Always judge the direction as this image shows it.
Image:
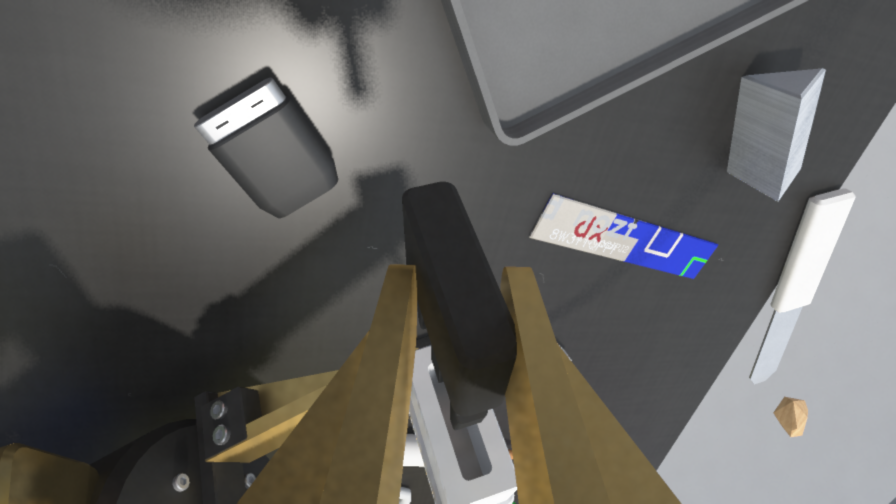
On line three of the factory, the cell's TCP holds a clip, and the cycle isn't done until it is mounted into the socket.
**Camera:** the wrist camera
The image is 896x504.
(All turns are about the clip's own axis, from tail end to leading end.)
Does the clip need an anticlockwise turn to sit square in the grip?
No
